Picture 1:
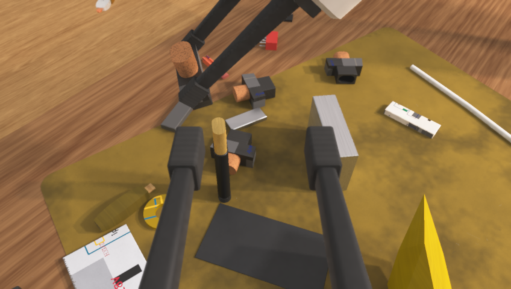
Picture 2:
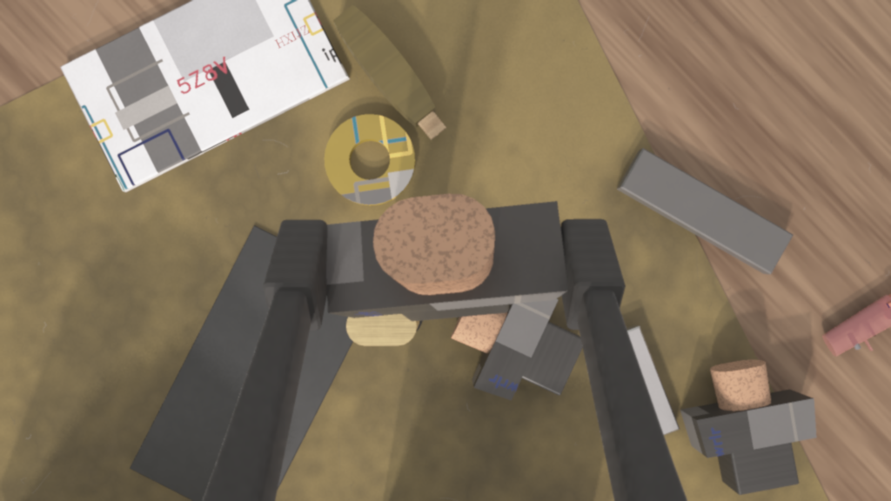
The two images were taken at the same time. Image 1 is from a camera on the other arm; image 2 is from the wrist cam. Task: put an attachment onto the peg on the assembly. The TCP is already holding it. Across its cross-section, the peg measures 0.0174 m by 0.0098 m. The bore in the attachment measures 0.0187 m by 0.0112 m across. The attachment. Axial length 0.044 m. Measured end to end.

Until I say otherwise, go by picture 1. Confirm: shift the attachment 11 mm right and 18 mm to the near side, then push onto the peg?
No. Tilt the attachment's tail end 12° right and 6° to the far side, pivoting on its leading end. Roll it 5° clockwise, as seen from its tail end. Then make that move, and push it straight on.
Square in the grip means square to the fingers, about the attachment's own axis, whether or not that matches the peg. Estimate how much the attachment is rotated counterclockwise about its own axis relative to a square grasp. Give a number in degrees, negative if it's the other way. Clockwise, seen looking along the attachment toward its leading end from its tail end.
4
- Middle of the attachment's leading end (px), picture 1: [200, 96]
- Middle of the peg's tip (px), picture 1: [218, 125]
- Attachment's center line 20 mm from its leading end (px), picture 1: [192, 77]
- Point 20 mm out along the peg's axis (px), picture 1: [217, 106]
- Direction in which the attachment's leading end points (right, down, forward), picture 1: [0.17, 0.54, 0.82]
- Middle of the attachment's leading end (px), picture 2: [455, 283]
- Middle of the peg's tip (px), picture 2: [381, 326]
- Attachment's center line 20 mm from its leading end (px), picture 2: [447, 267]
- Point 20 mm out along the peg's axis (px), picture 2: [372, 335]
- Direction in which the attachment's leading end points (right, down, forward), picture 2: [0.10, 0.21, 0.97]
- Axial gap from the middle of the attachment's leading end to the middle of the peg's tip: 14 mm
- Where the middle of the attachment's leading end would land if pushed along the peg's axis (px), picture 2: [454, 281]
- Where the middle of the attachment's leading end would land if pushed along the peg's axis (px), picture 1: [202, 110]
